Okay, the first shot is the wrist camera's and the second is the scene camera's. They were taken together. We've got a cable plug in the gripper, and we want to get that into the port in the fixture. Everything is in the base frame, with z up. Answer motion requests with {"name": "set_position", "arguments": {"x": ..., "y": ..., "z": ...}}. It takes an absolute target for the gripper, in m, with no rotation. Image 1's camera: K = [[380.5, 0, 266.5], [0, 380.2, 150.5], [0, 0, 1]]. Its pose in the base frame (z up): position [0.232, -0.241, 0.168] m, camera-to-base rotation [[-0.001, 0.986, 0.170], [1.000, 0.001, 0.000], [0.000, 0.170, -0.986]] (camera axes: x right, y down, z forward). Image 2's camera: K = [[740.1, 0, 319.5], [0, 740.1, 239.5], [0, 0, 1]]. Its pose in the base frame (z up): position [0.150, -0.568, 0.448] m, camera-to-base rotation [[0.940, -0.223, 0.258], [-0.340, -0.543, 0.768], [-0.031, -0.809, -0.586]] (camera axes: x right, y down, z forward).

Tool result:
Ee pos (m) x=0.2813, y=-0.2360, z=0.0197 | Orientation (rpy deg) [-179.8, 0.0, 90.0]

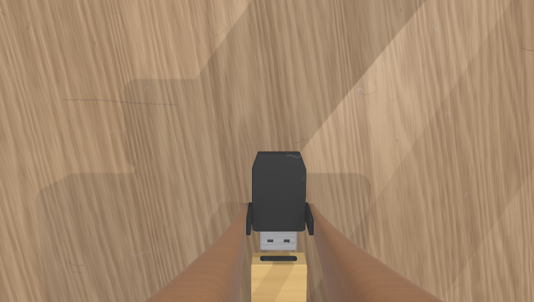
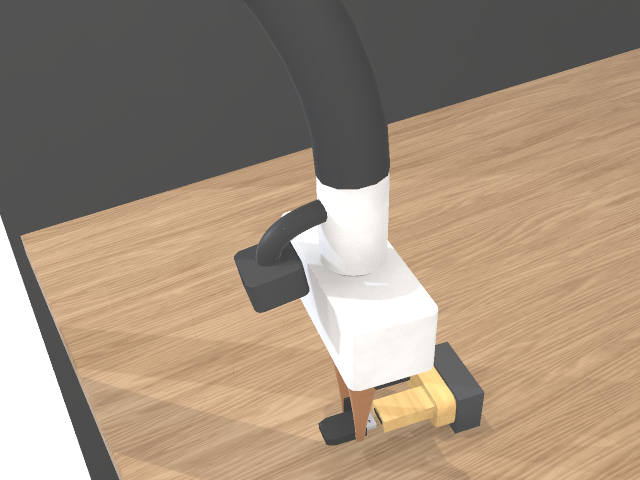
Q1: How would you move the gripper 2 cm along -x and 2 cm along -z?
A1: {"name": "set_position", "arguments": {"x": 0.2613, "y": -0.2360, "z": -0.0003}}
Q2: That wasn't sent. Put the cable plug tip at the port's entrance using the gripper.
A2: {"name": "set_position", "arguments": {"x": 0.2858, "y": -0.2358, "z": 0.0197}}
